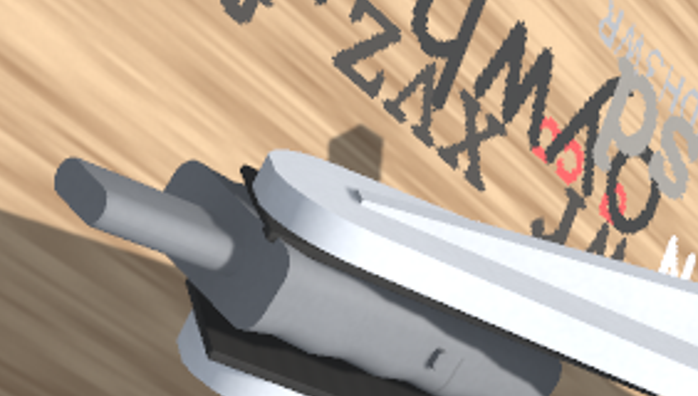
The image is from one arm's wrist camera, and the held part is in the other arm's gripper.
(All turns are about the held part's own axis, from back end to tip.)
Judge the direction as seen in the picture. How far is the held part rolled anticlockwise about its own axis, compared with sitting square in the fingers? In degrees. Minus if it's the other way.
0
